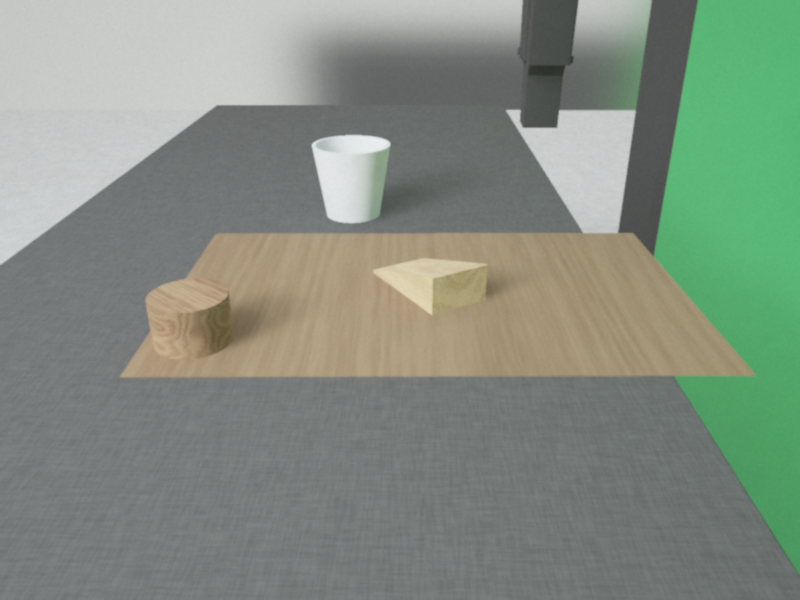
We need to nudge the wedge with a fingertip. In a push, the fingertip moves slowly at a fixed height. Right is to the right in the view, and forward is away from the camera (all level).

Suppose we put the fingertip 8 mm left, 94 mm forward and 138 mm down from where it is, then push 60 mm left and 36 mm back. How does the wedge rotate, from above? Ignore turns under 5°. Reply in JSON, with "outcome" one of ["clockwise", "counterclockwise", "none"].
{"outcome": "counterclockwise"}
